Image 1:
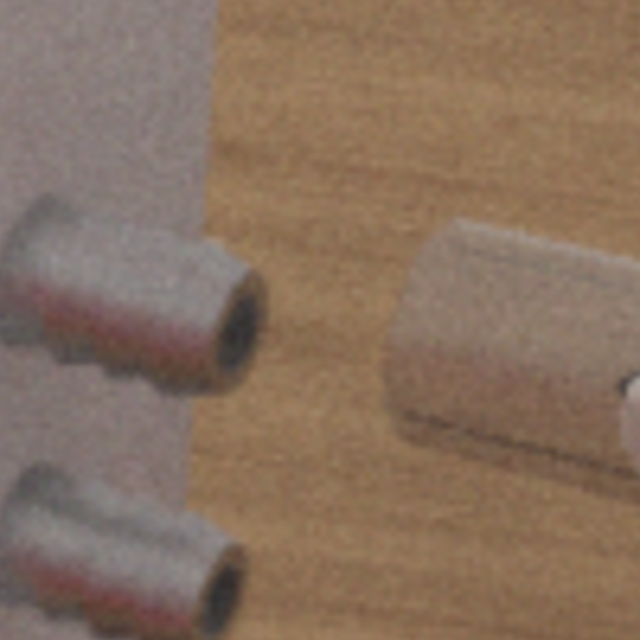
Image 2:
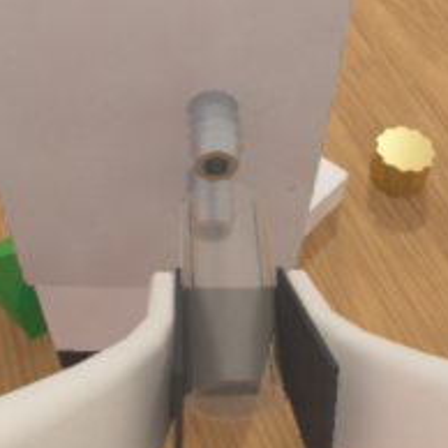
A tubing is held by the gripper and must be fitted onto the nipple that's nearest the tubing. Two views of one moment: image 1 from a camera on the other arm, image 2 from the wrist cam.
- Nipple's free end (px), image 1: [238, 334]
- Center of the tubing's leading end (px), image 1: [431, 332]
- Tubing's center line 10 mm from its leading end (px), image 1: [603, 375]
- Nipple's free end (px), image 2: [216, 166]
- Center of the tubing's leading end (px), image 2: [222, 208]
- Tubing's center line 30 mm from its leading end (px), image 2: [234, 394]
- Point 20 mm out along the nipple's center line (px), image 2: [221, 270]
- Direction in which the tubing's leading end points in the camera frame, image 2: [-0.01, -0.63, 0.78]
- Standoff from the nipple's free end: 11.5 mm
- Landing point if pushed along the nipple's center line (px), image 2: [218, 151]
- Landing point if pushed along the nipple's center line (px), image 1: [244, 276]
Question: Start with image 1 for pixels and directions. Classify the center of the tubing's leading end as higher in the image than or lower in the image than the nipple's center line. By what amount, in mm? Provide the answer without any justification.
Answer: Higher, 3.2 mm
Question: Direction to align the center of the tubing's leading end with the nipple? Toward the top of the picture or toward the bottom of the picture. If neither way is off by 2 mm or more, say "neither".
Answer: Down
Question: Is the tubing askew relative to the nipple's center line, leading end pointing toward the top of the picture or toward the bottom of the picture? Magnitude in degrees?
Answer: Down, 2 degrees
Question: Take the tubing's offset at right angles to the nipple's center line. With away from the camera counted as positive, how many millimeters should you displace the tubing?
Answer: 1.6 mm
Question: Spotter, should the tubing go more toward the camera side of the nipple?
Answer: No
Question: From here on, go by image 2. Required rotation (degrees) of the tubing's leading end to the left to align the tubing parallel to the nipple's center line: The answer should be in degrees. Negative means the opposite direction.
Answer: -1
